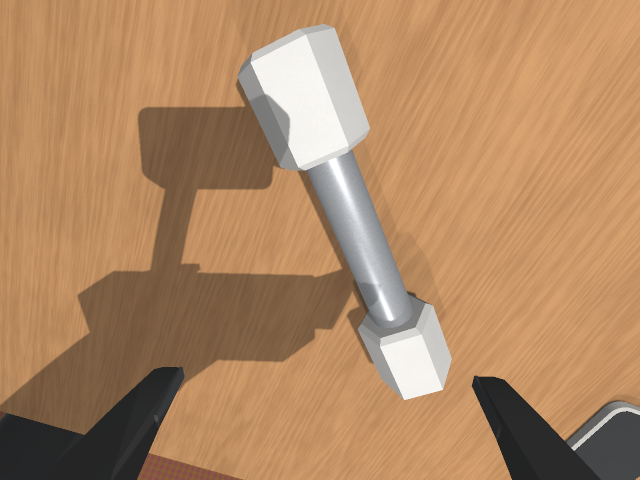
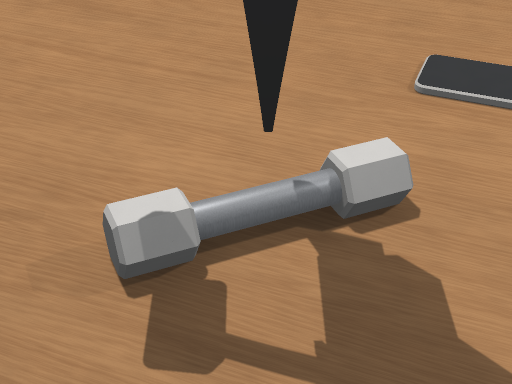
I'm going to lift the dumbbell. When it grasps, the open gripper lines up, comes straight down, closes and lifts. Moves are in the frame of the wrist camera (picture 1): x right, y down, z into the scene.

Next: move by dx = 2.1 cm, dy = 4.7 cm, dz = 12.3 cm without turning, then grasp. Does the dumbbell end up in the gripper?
No

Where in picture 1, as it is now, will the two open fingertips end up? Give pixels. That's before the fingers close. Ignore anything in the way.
(290, 370) and (420, 374)

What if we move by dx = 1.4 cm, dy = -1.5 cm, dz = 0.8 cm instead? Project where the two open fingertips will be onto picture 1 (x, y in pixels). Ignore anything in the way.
(238, 314) and (504, 321)
